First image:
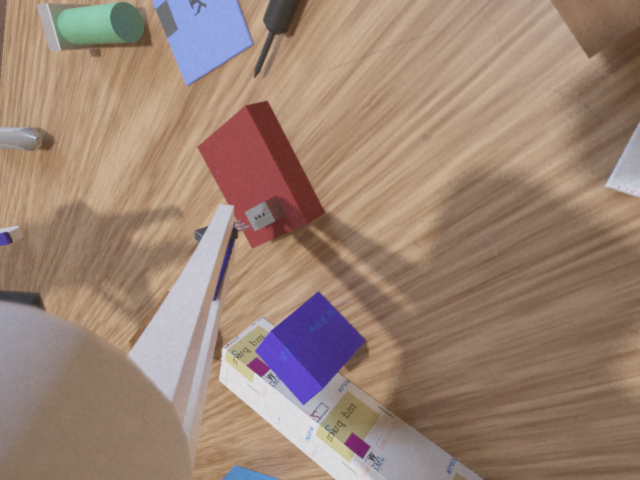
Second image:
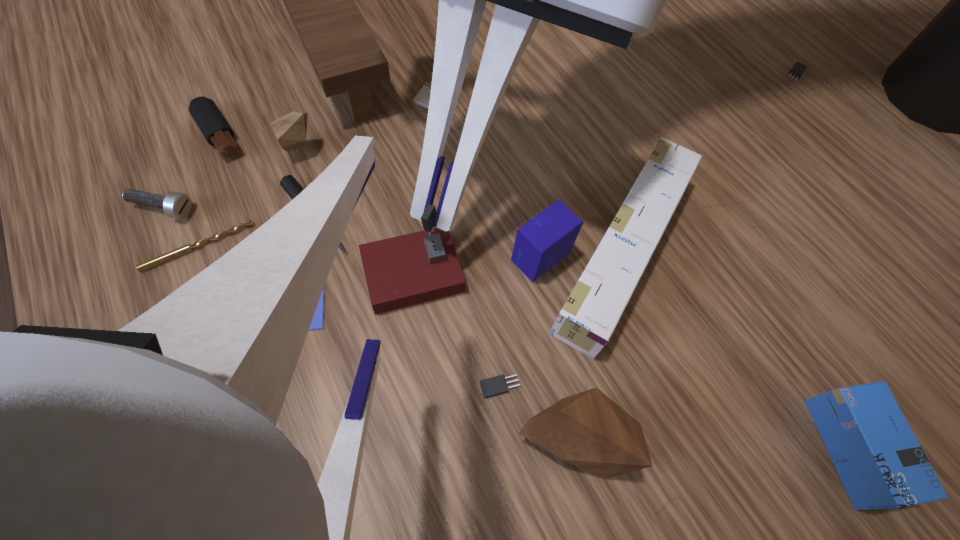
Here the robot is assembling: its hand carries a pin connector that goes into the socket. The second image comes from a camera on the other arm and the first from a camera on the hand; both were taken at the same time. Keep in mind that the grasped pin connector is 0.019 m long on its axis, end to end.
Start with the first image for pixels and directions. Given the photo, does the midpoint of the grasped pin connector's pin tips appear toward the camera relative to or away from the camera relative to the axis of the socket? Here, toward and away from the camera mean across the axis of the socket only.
toward
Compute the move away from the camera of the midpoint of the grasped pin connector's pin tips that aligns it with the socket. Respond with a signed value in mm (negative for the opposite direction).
3
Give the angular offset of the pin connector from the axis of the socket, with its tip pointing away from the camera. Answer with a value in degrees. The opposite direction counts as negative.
-2
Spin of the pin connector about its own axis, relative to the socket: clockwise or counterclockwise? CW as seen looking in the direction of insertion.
clockwise
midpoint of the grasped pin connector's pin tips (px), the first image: (244, 223)
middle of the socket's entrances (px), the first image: (259, 216)
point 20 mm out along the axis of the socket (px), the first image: (222, 235)
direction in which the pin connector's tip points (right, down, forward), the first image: [0.63, -0.31, 0.72]
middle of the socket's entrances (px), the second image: (434, 245)
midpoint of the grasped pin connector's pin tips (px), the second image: (432, 231)
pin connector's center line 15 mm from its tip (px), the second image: (428, 216)
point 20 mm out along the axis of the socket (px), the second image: (433, 225)
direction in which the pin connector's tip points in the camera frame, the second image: [0.03, 0.42, 0.91]
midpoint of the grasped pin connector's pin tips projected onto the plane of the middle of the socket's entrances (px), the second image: (433, 241)
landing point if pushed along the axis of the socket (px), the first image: (263, 214)
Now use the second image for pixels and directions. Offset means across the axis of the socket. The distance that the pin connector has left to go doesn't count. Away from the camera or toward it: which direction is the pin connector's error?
Away from the camera.
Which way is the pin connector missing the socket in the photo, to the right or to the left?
It's missing it to the left.
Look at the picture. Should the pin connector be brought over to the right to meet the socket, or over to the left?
right
